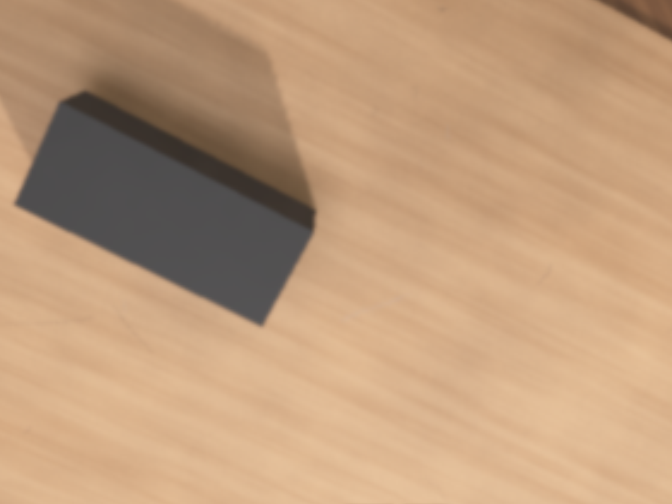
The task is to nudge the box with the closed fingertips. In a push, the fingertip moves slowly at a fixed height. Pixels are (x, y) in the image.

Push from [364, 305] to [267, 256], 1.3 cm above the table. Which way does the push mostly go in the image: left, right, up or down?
left

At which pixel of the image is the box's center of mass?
[173, 207]

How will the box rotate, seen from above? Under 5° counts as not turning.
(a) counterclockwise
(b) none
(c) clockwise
b
